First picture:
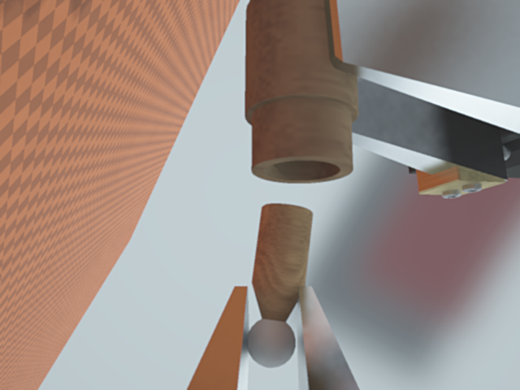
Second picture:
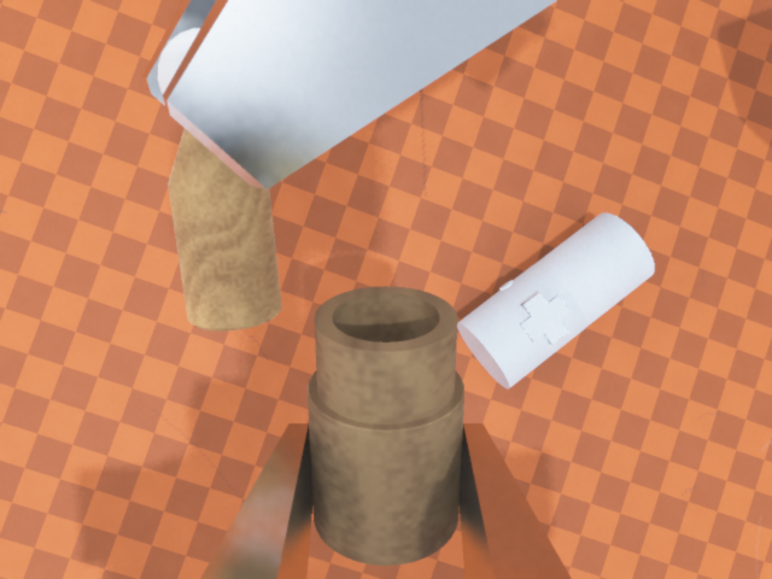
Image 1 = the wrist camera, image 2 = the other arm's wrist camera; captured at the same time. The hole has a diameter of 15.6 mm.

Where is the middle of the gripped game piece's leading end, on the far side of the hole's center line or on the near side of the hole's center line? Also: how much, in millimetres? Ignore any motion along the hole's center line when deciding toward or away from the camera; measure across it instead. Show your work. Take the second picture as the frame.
The second picture: leading end at (235, 315), hole at (385, 316)
The first picture: leading end at (287, 208), hole at (301, 171)
Let g be the gap along the axis, d the offset away from the second picture's camera, and s the offset to the right in the second picture
s ≈ -21.0 mm
In the second picture it looks 0.2 mm out along the axis: 0.89 g + 0.45 d + 0.05 s = 0.2
In the first picture it looks -3.6 mm across the axis (right is positive): -0.93 d + 0.36 s = -3.6
Solving: g = 3.6 mm, d = -4.3 mm
Answer: Near side, 4.3 mm
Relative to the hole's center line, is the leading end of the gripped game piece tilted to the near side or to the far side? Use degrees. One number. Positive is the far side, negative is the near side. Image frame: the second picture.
-7
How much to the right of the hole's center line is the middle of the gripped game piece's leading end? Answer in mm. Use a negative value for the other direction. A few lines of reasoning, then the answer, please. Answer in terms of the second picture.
Leading end at (235, 315), hole at (385, 316)
Gap along the axis ≈ 3.5 mm
Pushed straight in, it lands at (237, 337)
Its miss has a component of 149.2 px left
Scale that way ≈ 7.1 px/mm
Offset = 149.2 / 7.1 = 21.0 mm
Answer: -21.0
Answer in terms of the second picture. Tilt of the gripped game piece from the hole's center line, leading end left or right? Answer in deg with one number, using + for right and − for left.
+3
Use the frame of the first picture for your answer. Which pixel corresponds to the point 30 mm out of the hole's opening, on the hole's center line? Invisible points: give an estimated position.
(304, 321)
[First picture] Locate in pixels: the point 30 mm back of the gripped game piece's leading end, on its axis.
(272, 335)
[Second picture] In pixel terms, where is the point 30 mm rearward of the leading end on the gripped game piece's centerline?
(206, 88)
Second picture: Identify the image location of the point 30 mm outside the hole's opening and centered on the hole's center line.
(385, 109)
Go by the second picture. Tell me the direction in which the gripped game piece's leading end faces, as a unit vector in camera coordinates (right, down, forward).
[0.06, 0.95, 0.32]
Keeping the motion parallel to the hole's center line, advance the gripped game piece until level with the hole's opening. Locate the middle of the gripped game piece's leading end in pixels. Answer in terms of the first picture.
(287, 194)
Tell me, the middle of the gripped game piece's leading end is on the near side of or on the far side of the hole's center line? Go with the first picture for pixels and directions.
Far side
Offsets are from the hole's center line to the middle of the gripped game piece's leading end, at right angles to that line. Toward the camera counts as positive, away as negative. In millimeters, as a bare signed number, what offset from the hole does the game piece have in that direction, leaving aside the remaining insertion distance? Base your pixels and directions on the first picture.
-21.2
